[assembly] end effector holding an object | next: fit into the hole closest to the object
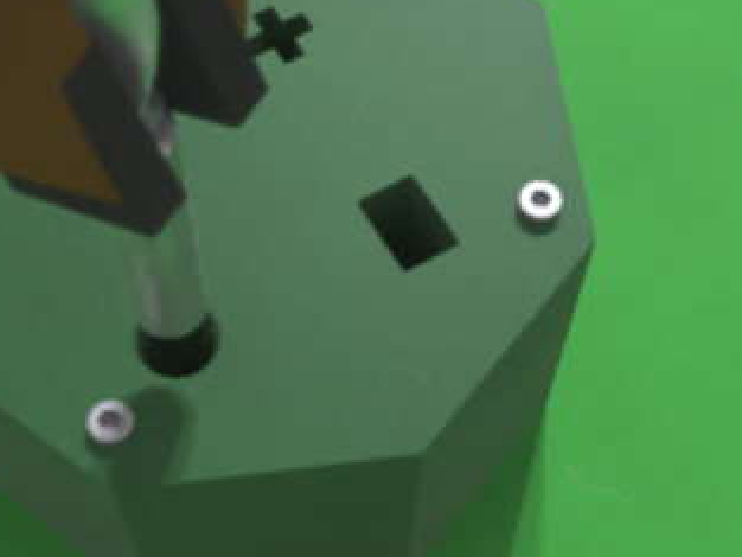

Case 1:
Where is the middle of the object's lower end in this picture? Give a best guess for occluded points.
(171, 308)
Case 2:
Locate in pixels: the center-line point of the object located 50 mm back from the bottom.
(107, 24)
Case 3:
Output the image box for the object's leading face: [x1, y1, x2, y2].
[141, 282, 200, 334]
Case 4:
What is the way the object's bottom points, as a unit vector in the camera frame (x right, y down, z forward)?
[0.02, 0.37, 0.93]
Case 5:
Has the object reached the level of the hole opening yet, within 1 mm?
No
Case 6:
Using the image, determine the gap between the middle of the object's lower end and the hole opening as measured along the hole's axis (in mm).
8.0 mm
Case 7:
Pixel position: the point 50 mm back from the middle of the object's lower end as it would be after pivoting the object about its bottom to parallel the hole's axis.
(107, 24)
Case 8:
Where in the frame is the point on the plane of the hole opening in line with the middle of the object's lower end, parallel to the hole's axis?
(178, 339)
